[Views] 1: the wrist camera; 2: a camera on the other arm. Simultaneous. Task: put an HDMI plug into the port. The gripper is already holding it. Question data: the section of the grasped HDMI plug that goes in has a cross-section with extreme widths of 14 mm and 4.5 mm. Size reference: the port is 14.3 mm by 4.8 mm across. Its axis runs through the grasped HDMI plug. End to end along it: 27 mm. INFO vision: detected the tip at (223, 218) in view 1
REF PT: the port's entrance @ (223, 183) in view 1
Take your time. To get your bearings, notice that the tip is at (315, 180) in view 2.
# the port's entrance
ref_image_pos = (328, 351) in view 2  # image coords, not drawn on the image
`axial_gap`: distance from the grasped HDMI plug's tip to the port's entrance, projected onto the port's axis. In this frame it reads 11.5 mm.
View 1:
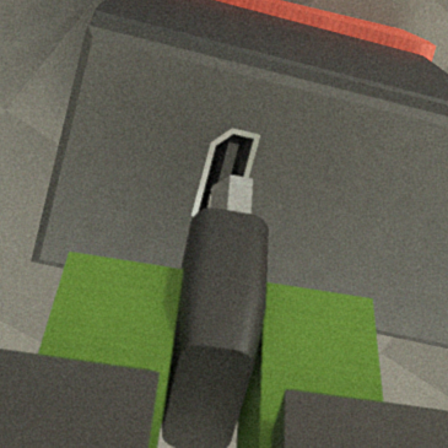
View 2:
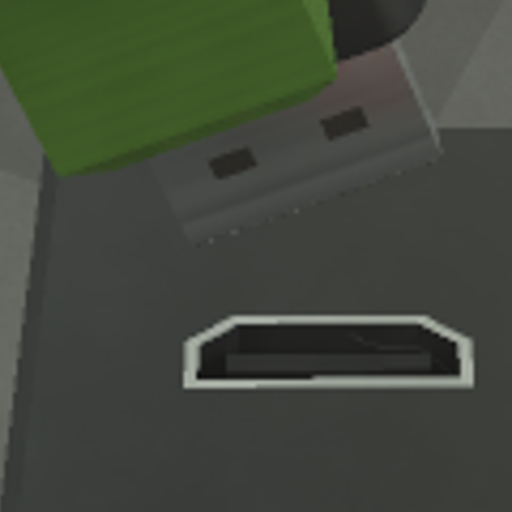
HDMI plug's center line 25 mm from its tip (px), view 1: (208, 383)
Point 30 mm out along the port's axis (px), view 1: (228, 274)
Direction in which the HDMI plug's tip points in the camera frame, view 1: [-0.02, -0.52, 0.85]
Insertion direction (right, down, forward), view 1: [-0.12, -0.20, 0.97]
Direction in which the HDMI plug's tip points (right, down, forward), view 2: [0.35, 0.79, 0.51]
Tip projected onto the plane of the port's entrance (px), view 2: (315, 351)
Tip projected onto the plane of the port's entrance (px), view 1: (222, 189)
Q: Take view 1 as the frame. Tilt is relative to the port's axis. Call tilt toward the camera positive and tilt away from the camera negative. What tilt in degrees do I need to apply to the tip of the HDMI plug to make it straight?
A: -20°
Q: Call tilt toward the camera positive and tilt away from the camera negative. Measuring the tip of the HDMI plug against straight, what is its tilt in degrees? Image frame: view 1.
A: +20°
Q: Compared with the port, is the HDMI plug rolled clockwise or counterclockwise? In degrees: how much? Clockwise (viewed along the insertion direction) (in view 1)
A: Counterclockwise, 4°
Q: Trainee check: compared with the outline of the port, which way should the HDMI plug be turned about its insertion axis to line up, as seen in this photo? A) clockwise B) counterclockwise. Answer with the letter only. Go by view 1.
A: A
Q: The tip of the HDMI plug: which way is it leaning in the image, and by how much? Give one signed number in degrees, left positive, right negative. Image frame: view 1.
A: -6°
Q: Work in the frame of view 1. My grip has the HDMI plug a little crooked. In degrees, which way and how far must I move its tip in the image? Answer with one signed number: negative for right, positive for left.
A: 6°
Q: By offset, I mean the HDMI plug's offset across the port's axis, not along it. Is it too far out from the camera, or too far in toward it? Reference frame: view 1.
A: Too far out from the camera, 0.7 mm.
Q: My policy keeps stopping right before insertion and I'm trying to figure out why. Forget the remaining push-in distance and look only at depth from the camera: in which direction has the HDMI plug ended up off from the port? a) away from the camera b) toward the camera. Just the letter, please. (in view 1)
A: a
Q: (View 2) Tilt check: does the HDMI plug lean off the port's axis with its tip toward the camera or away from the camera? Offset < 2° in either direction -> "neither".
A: neither
